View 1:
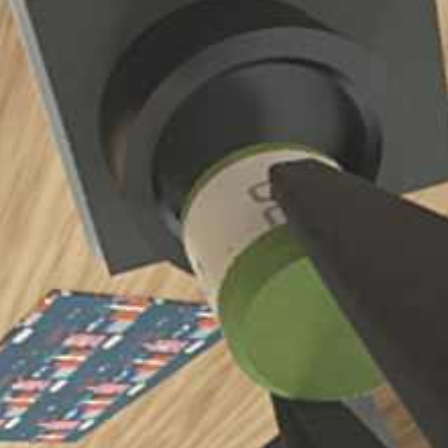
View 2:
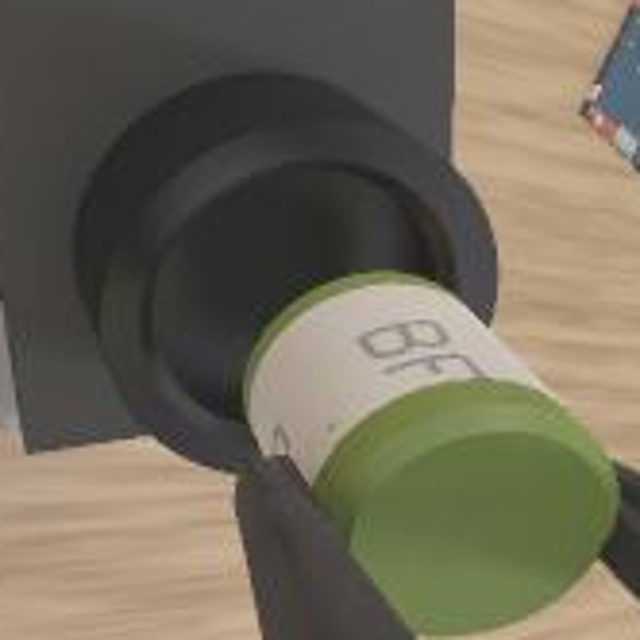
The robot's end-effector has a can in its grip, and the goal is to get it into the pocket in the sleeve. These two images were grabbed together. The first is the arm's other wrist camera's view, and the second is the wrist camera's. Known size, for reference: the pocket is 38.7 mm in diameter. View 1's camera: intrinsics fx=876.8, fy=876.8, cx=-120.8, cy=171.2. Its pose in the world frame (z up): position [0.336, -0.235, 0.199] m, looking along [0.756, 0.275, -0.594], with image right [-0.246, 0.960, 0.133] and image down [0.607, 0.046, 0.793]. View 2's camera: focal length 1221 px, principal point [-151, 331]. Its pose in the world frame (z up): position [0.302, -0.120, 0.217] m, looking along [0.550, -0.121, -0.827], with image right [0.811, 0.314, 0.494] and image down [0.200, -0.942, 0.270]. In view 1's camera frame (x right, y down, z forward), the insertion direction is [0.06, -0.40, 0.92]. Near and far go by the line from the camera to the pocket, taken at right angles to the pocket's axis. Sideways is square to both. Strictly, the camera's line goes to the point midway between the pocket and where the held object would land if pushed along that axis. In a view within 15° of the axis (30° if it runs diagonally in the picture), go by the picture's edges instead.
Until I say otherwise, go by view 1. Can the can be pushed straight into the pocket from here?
Not yet. Swing the can's back end 2.4 degrees right, pivoting on its leading end. Move the can 5.8 mm right. Then guide it straight in.
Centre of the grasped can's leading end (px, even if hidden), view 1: [263, 215]
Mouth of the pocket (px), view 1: [265, 164]
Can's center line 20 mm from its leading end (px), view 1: [300, 271]
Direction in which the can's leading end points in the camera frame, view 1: [0.10, -0.41, 0.91]
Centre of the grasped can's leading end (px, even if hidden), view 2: [356, 371]
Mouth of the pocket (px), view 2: [297, 310]
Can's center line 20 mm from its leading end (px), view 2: [417, 455]
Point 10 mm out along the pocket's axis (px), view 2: [320, 341]
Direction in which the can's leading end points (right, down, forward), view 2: [0.02, -0.46, 0.89]
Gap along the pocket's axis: 10.8 mm
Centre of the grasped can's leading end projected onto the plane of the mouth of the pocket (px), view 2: [328, 336]
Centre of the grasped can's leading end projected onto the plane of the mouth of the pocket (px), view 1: [244, 190]
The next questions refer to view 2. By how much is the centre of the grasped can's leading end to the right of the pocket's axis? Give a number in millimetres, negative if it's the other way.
1.2
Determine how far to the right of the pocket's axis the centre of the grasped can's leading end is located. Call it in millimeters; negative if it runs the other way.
1.2
